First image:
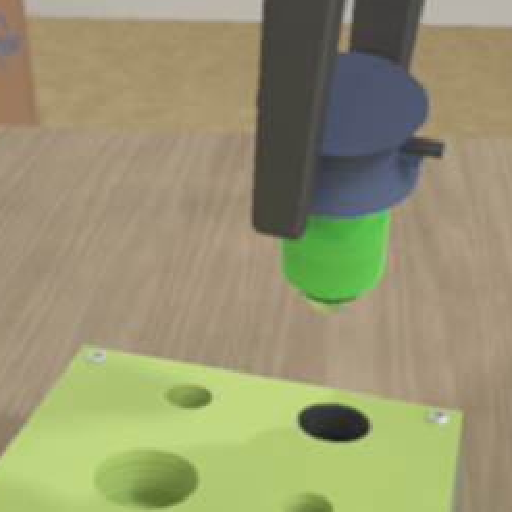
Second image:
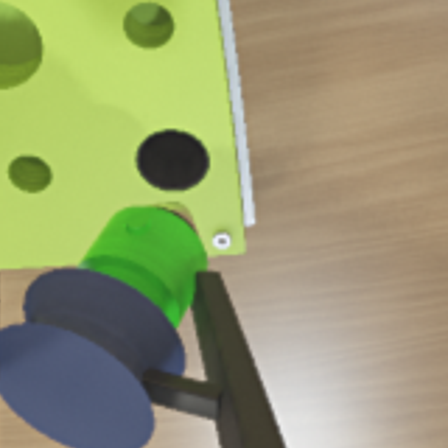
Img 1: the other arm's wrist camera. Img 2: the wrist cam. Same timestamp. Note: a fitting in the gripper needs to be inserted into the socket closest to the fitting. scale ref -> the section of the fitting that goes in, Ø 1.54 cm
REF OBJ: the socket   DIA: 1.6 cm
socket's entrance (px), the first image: [333, 422]
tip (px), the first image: [328, 305]
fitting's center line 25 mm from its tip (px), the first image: [334, 215]
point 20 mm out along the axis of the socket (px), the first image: [344, 346]
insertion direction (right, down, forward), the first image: [-0.08, 0.79, 0.61]
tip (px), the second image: [177, 214]
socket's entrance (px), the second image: [172, 161]
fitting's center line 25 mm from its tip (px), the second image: [130, 292]
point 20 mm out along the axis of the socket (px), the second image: [168, 211]
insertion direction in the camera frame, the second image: [0.19, -0.63, 0.76]
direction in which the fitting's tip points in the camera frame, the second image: [0.48, -0.61, 0.63]
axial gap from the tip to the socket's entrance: 28 mm
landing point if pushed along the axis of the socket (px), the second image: [183, 142]
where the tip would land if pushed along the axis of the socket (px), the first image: [316, 411]

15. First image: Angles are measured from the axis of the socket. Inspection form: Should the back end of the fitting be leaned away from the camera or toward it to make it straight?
The back end should be leaned 18° away from the camera.

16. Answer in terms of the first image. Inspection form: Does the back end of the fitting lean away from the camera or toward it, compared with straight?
The back end leans 18° toward the camera.

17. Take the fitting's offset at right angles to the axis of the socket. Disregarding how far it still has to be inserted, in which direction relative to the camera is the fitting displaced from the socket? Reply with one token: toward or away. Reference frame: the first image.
away

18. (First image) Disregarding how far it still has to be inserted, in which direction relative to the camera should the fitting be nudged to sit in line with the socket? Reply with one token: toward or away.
toward

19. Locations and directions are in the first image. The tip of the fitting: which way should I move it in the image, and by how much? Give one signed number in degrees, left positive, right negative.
2°

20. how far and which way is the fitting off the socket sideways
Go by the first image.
4 mm left

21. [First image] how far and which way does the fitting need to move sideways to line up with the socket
4 mm right

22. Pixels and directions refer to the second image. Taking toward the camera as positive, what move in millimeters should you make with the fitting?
-5 mm

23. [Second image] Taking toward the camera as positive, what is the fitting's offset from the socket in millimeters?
5 mm

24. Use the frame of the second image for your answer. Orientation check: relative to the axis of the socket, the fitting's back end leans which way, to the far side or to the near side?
far side
